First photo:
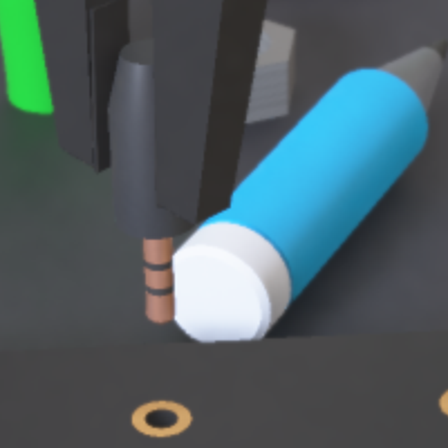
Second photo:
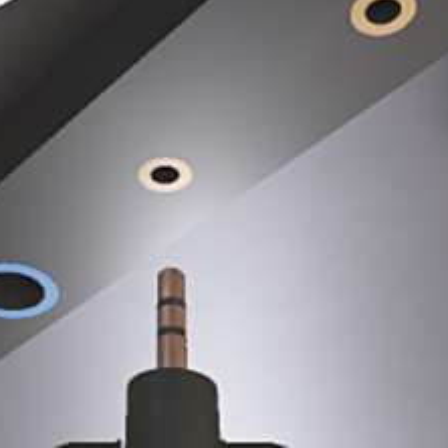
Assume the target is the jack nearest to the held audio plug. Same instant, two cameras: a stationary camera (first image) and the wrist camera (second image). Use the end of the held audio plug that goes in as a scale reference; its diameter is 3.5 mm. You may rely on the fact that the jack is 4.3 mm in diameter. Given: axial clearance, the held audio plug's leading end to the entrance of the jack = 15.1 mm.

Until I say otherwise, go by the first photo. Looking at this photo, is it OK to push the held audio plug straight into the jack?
Yes. It's lined up and straight, so slide it straight in.
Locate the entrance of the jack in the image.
(161, 418)
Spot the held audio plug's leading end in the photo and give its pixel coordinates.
(161, 318)
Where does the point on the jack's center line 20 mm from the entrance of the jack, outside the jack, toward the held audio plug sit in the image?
(158, 284)
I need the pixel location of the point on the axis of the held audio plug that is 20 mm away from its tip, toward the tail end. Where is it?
(154, 173)
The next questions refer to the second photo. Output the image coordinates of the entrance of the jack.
(164, 174)
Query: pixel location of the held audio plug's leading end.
(171, 272)
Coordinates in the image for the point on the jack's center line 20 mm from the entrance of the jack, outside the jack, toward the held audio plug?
(170, 310)
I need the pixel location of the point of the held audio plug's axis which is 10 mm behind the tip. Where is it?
(171, 353)
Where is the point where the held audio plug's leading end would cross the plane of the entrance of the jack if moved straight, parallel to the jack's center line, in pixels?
(166, 173)
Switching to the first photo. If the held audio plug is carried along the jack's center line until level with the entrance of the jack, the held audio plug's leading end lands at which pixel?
(164, 419)
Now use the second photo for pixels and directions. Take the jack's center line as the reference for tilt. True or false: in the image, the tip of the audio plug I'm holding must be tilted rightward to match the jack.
False
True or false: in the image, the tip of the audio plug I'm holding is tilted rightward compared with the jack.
True
